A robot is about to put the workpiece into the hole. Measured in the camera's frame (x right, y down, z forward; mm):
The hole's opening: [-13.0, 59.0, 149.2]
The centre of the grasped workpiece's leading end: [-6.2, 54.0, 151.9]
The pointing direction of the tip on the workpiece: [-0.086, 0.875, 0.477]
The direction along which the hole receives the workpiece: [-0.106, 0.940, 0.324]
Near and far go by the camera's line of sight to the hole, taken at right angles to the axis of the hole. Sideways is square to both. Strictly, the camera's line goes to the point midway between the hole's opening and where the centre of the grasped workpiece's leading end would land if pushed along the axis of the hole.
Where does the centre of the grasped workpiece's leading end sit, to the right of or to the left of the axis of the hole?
right
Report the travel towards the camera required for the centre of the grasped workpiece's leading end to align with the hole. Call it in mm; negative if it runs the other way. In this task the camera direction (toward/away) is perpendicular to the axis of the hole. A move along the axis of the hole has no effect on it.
4
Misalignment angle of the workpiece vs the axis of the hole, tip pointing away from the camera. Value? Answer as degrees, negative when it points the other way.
10
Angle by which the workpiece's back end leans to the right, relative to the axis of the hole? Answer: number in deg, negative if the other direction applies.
-1
